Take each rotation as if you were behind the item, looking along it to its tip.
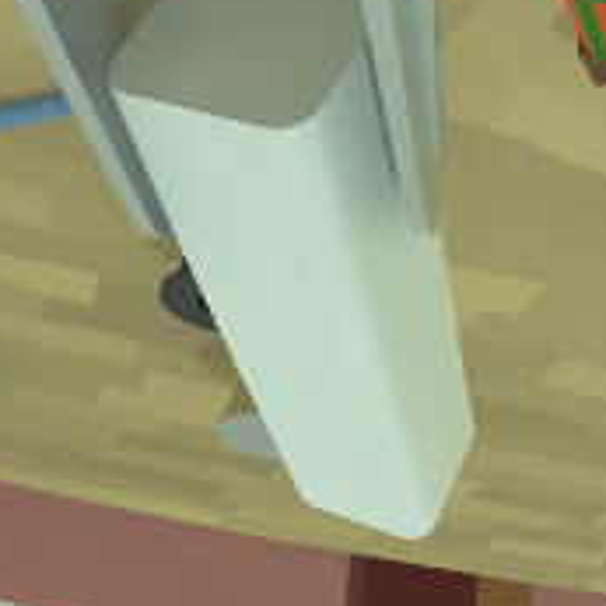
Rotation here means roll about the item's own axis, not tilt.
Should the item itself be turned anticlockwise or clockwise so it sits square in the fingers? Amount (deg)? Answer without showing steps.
Anticlockwise, 19°
